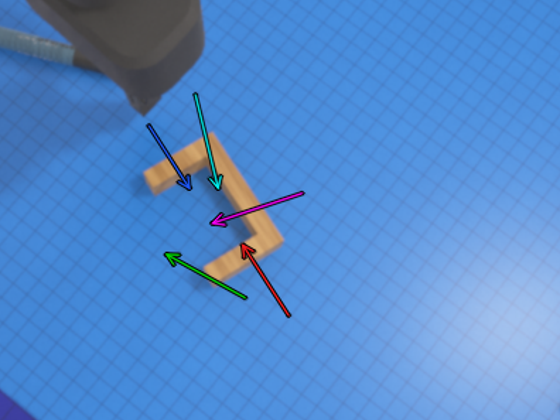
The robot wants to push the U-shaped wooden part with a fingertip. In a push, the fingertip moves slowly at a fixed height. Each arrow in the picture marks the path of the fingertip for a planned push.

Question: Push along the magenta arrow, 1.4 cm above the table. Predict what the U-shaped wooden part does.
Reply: It slides, and turns clockwise by about 35° (seen from above).
